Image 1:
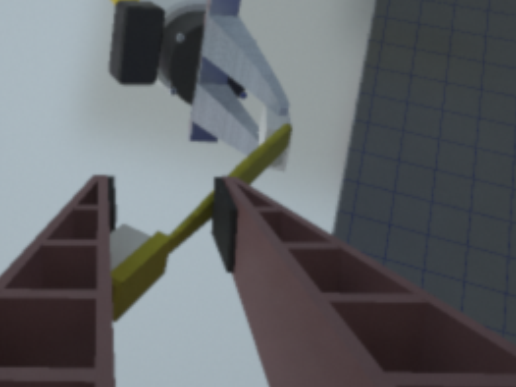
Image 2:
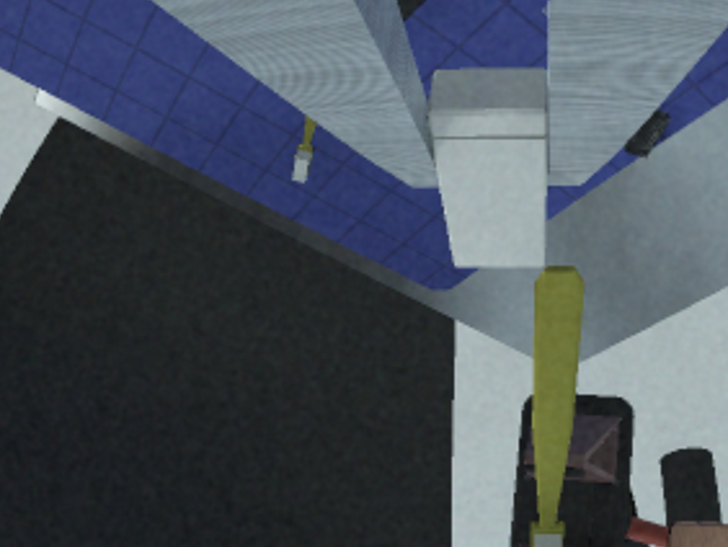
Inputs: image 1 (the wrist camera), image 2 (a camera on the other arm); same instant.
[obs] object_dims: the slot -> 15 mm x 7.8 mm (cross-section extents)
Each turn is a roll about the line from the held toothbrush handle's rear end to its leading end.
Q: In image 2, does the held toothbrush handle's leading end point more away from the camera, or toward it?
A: toward
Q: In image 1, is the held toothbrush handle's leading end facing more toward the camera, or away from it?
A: away
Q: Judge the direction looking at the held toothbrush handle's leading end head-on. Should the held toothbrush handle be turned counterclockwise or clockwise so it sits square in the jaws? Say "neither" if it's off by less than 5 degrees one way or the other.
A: clockwise
